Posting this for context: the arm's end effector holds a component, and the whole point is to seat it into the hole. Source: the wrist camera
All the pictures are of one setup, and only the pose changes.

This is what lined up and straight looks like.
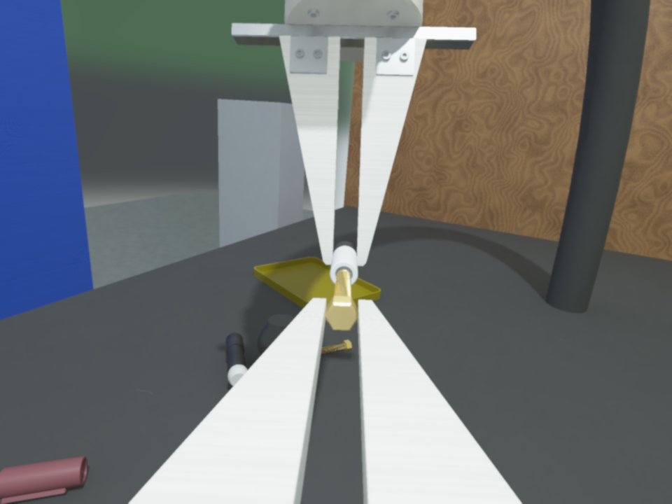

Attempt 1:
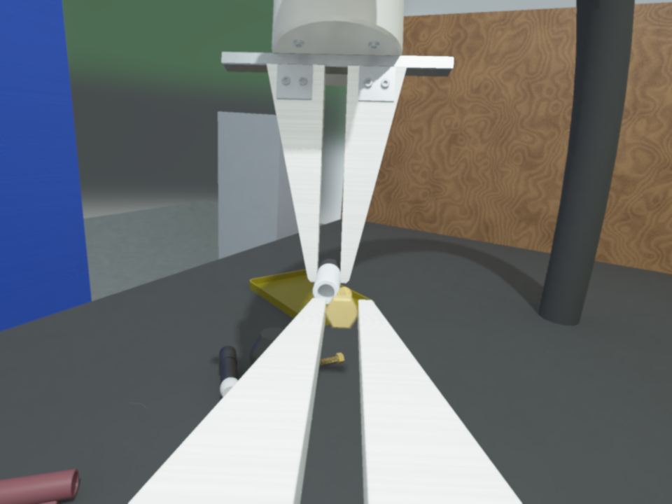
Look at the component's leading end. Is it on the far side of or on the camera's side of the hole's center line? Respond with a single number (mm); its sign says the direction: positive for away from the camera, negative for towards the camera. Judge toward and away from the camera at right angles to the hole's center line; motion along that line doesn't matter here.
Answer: -2.8
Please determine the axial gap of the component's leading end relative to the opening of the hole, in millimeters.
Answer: 7.7 mm
